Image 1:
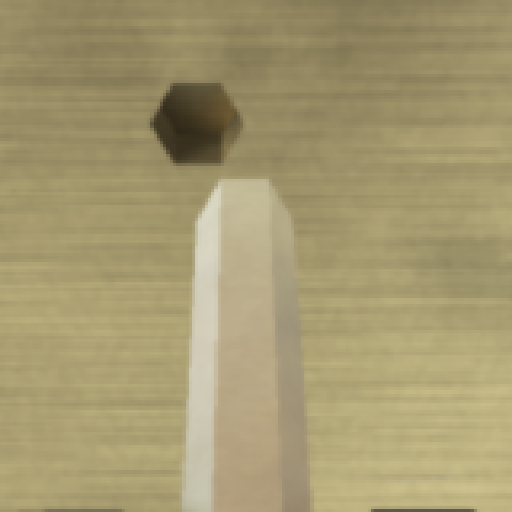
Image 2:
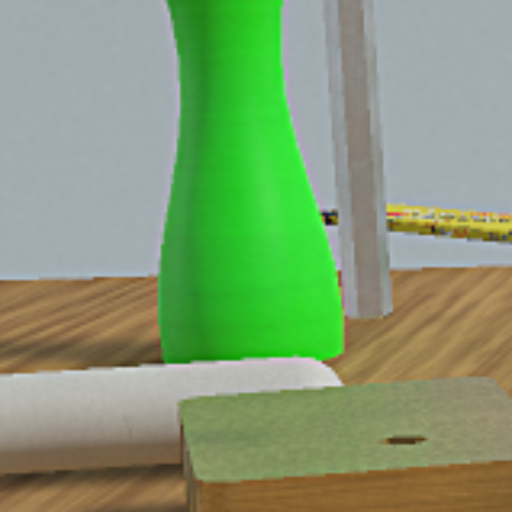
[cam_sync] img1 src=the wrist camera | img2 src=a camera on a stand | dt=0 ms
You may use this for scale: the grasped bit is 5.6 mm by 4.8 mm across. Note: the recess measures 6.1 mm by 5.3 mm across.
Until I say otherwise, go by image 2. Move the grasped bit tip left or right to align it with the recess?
Right
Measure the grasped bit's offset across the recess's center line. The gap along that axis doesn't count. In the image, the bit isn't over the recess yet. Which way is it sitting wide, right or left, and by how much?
Left, 3 mm
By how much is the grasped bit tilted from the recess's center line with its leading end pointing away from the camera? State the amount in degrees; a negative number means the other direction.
0
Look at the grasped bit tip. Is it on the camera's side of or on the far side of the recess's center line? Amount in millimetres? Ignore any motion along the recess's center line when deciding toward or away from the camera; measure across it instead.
Far side, 1 mm
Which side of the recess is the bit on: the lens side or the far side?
the far side
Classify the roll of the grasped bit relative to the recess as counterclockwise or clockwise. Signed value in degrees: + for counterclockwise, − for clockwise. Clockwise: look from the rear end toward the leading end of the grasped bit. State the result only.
0
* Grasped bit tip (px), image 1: (245, 218)
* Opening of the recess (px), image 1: (197, 124)
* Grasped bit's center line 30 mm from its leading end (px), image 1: (246, 426)
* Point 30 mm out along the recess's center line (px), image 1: (187, 288)
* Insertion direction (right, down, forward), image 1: [-0.02, -0.51, 0.86]
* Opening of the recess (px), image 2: (403, 440)
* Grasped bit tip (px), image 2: (368, 317)
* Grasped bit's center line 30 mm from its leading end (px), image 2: (350, 44)
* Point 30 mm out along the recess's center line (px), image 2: (387, 175)
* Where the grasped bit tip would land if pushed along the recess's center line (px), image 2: (376, 440)
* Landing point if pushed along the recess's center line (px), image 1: (244, 147)
